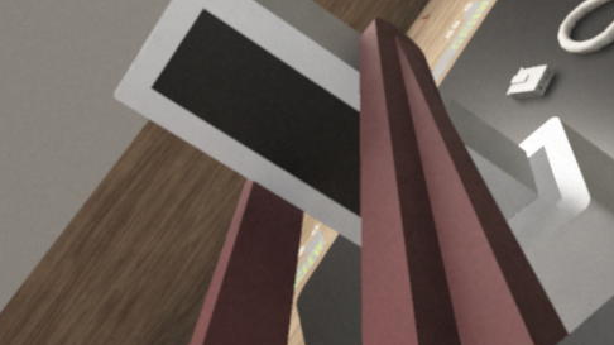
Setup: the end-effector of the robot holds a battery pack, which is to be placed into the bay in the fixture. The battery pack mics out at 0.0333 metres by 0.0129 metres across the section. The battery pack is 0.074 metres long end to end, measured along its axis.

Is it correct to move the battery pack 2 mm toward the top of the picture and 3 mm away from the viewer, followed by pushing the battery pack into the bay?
Yes. It's already straight, so go ahead.
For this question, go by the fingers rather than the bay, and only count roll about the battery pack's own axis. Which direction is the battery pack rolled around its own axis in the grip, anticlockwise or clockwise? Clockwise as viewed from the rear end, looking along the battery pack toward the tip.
clockwise
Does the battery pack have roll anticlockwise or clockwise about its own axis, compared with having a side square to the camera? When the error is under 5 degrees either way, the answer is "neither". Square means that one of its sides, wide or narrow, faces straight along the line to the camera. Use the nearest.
clockwise
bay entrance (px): [489, 219]
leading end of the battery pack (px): [476, 219]
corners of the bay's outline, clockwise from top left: [433, 235], [544, 144], [562, 198], [435, 293]
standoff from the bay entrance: 4 mm
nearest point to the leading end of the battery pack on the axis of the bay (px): [474, 208]
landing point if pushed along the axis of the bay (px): [492, 230]
